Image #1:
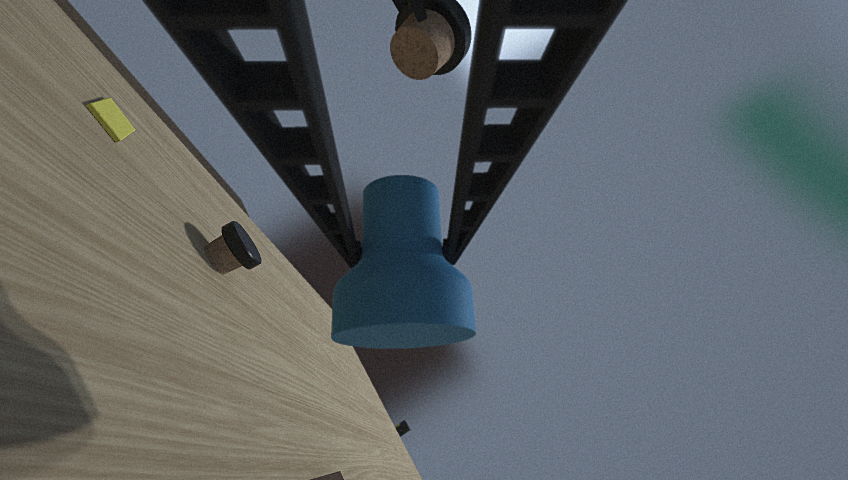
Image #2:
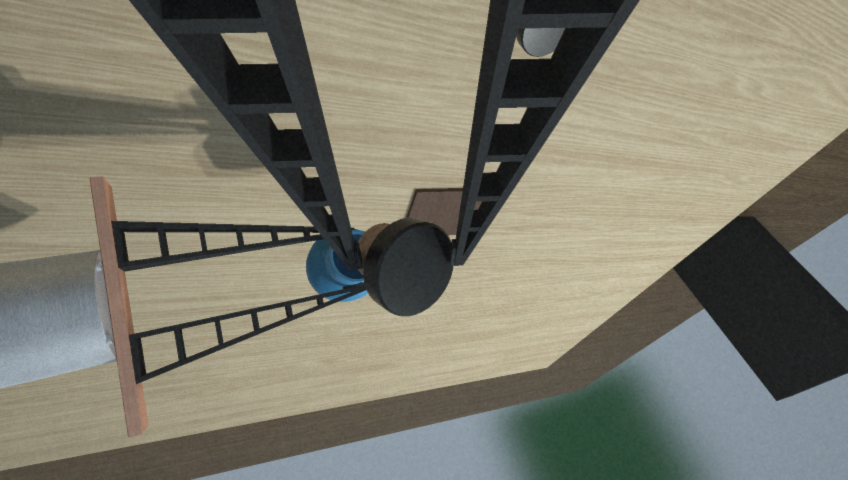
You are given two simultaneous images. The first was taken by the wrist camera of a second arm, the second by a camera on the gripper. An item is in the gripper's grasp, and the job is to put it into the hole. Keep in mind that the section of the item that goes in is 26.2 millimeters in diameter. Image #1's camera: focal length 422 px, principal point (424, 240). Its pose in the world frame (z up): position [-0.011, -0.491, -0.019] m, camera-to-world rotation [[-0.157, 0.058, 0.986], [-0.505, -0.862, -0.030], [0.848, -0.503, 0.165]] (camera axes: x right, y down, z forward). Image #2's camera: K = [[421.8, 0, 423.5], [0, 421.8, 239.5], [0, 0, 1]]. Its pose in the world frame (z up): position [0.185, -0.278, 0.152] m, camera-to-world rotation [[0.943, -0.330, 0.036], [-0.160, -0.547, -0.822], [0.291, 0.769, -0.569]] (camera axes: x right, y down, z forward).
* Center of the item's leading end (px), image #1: (413, 54)
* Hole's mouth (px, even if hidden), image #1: (401, 194)
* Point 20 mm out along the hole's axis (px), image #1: (400, 152)
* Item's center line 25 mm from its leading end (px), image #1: (435, 31)
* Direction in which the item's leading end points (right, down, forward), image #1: [-0.41, 0.70, -0.58]
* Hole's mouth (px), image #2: (356, 255)
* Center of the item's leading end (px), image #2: (380, 251)
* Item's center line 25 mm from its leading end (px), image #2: (416, 270)
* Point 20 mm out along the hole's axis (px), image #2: (363, 250)
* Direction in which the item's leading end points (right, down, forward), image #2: [-0.61, -0.25, 0.75]
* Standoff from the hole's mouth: 69.4 mm
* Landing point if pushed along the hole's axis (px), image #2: (352, 269)
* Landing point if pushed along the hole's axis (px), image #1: (419, 189)
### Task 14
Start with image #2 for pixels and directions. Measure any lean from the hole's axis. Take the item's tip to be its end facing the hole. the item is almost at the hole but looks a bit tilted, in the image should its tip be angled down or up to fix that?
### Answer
its tip should be angled down.
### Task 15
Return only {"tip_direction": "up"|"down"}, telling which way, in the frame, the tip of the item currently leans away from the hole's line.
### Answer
{"tip_direction": "up"}
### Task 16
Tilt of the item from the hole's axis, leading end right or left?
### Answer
Left
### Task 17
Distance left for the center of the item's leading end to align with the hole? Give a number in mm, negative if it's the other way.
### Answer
-2.4
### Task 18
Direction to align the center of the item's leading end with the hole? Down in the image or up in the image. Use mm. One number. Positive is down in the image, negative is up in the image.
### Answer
-7.9
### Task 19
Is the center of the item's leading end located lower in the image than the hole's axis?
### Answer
Yes
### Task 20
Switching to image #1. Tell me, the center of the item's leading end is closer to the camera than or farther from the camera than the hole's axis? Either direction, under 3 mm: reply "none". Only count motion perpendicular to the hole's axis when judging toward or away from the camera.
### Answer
Closer
